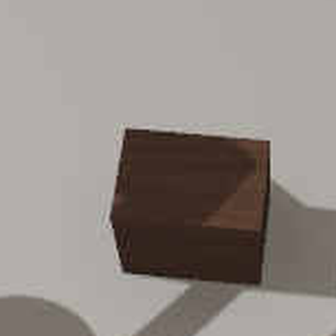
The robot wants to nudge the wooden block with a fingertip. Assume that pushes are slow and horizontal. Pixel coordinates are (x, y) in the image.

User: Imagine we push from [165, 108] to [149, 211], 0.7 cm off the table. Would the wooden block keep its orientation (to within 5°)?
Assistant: No
